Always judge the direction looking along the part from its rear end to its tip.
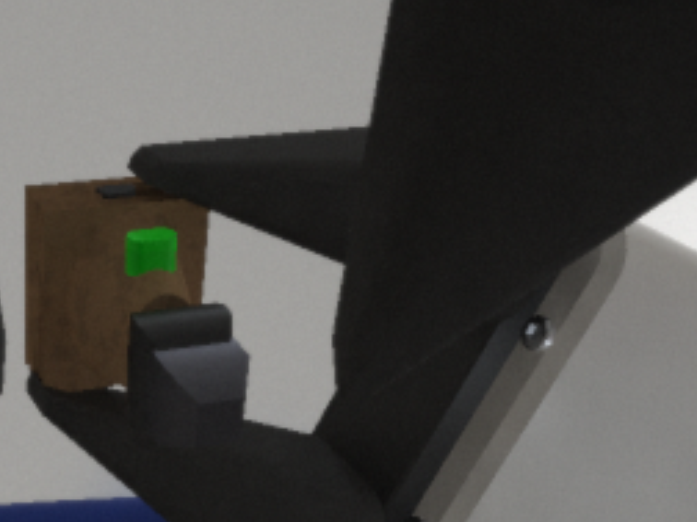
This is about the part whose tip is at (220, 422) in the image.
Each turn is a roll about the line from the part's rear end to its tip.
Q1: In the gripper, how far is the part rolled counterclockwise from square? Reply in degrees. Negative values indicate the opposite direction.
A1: -25
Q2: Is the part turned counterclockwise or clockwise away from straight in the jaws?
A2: Clockwise
